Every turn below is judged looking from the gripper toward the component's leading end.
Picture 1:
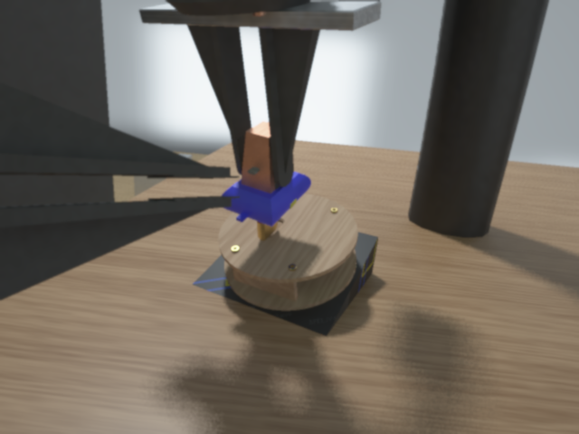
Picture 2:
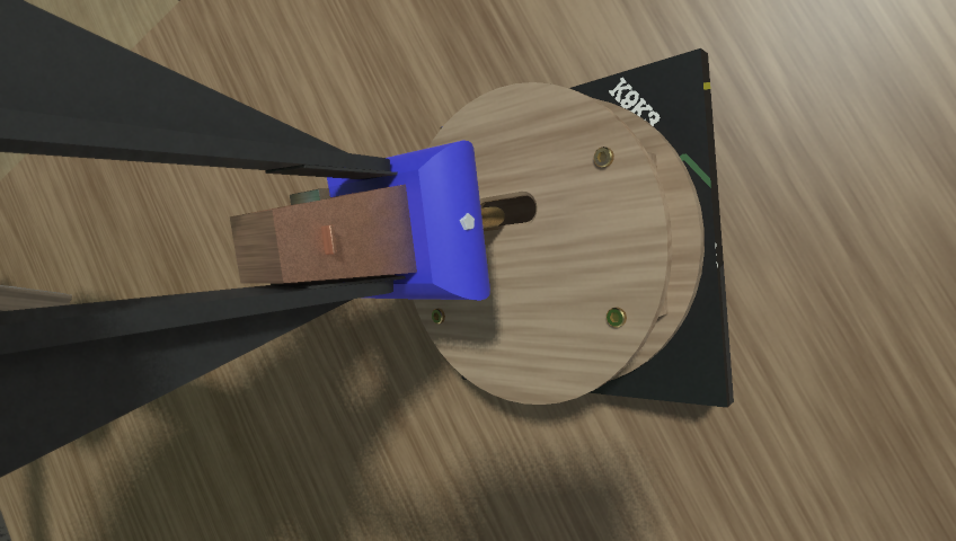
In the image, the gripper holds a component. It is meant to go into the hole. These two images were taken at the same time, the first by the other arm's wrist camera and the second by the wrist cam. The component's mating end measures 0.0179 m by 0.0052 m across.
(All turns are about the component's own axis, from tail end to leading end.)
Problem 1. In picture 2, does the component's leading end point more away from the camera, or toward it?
away
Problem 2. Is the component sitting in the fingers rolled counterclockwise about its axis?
yes
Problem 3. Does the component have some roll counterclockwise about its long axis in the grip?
yes
